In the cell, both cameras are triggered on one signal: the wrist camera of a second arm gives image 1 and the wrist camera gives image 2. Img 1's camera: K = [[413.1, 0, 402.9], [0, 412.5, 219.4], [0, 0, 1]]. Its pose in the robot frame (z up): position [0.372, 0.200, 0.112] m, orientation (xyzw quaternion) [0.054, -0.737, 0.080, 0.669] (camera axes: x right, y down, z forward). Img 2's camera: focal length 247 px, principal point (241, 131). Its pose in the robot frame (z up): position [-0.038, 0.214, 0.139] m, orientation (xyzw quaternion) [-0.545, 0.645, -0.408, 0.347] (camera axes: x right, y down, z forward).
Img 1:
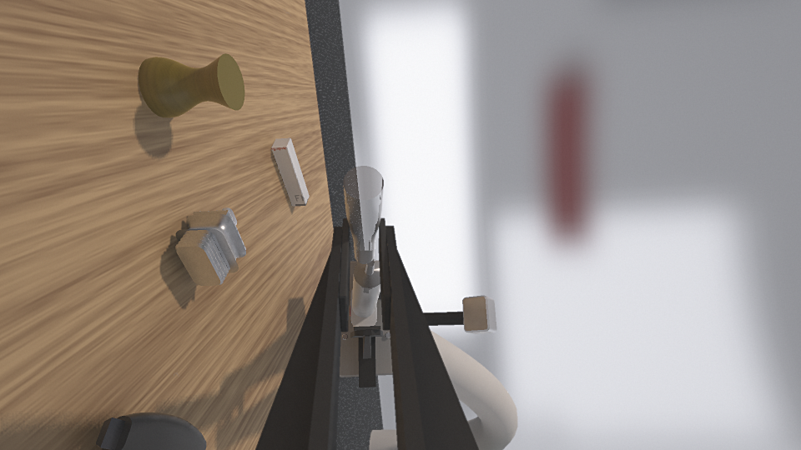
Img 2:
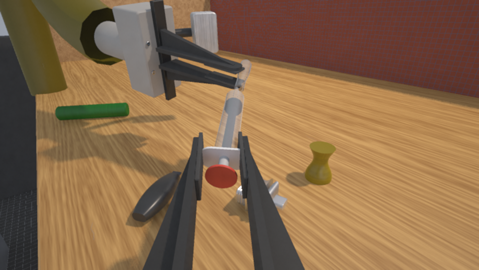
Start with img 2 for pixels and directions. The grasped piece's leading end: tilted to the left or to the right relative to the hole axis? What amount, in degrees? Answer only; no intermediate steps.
3 deg left
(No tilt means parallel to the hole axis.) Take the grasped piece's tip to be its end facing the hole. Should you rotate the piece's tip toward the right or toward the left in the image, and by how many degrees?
Toward the right, 3°
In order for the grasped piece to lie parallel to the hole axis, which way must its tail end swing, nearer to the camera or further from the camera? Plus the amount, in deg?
2 deg nearer
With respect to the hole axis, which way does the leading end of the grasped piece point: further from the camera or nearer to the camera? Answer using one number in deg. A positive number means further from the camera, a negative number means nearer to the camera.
-2
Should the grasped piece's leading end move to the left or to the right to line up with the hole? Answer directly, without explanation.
Right
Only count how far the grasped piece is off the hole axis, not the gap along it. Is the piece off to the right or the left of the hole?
It's off to the left.
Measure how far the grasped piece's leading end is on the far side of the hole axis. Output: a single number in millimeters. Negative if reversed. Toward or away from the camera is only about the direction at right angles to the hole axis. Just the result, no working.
-2.5
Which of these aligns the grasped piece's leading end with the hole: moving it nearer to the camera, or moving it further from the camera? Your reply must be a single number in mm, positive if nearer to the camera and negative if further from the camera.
-2.5
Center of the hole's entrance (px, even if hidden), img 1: (364, 255)
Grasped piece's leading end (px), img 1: (370, 262)
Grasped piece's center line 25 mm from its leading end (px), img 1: (368, 278)
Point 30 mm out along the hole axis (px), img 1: (364, 277)
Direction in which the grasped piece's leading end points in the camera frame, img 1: [0.12, -0.41, -0.90]
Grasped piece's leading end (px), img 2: (236, 88)
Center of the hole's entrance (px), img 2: (239, 88)
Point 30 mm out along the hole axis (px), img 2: (234, 104)
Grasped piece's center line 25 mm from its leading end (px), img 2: (234, 103)
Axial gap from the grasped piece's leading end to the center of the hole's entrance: 6.4 mm
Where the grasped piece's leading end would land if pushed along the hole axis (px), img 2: (237, 85)
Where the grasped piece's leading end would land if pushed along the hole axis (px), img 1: (370, 257)
